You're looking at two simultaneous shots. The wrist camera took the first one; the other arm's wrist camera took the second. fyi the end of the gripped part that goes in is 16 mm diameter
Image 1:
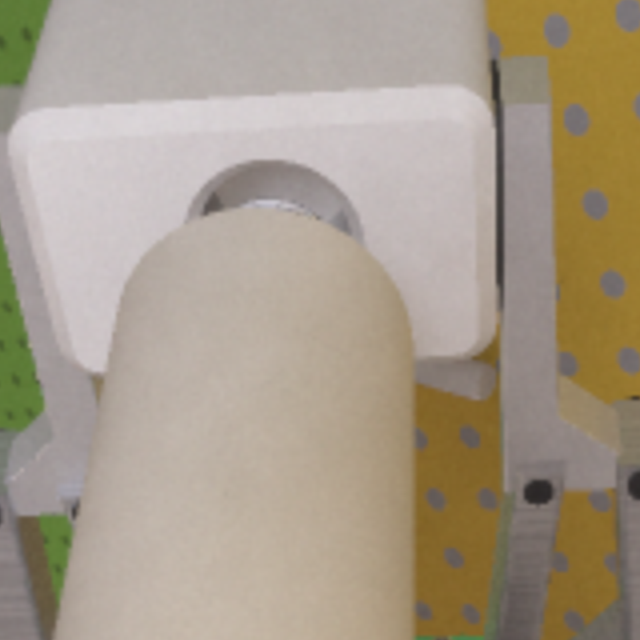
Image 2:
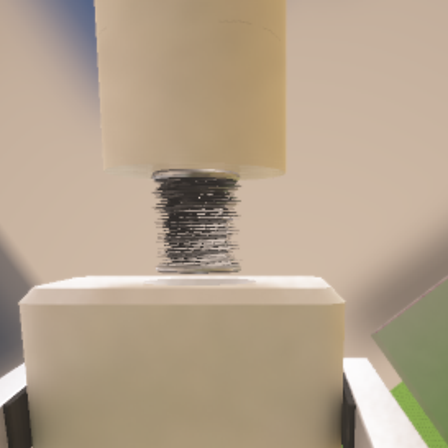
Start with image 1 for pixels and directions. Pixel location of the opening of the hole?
[274, 246]

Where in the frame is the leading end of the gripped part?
[273, 260]

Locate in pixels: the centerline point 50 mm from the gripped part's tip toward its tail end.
[245, 553]

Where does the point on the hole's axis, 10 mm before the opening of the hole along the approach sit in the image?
[269, 296]

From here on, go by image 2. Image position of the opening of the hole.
[199, 281]

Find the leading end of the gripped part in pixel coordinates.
[198, 271]

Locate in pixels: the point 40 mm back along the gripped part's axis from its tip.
[192, 27]

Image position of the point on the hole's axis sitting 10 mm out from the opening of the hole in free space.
[198, 224]

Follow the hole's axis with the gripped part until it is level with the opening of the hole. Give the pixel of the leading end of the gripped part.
[199, 281]

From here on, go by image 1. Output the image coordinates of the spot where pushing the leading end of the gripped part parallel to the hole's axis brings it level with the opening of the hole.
[274, 251]
